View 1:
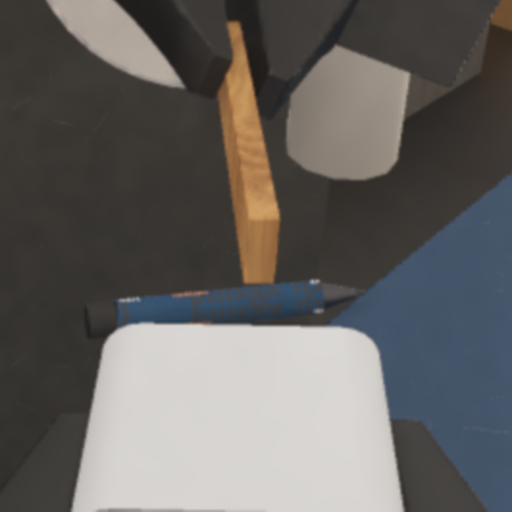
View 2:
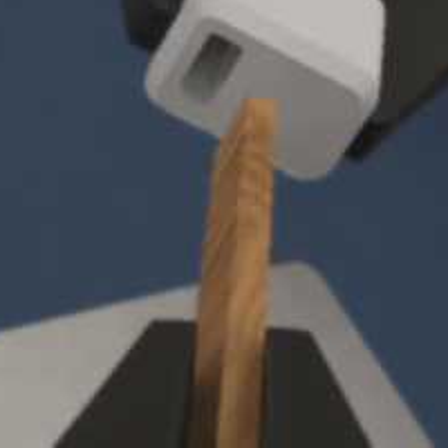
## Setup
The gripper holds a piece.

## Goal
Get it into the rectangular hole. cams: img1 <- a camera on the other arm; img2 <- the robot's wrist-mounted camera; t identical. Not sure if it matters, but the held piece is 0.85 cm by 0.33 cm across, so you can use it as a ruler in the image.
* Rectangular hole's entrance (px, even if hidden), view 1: (310, 385)
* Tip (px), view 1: (261, 251)
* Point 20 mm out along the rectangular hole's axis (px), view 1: (301, 253)
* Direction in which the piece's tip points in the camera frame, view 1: [0.08, 0.39, -0.92]
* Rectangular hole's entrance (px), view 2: (209, 70)
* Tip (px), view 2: (246, 126)
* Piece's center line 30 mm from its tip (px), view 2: (225, 354)
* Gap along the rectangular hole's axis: 13.7 mm
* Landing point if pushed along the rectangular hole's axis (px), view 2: (263, 58)
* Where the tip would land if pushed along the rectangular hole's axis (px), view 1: (262, 344)

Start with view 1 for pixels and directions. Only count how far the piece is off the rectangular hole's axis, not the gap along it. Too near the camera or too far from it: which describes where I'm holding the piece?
Too near the camera.

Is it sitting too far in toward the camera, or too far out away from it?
Too far in toward the camera

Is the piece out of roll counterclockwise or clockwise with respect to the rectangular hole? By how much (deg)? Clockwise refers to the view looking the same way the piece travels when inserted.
Counterclockwise, 3 degrees

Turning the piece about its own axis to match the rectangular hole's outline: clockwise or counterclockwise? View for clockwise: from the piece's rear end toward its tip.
Clockwise

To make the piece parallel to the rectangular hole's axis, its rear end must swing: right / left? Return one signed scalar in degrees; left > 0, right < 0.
-6

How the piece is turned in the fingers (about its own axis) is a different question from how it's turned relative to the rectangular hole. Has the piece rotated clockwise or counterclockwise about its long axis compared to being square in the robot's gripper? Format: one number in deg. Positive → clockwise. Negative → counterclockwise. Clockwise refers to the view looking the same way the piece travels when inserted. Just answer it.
21

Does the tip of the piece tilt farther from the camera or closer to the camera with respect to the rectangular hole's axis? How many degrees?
Farther, 1 degree

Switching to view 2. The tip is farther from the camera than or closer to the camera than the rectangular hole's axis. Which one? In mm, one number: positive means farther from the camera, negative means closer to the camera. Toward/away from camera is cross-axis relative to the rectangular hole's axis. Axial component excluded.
-3.7

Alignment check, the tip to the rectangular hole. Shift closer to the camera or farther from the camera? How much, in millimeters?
Farther, 3.7 mm

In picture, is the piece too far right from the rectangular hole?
Yes

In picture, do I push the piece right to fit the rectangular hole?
No
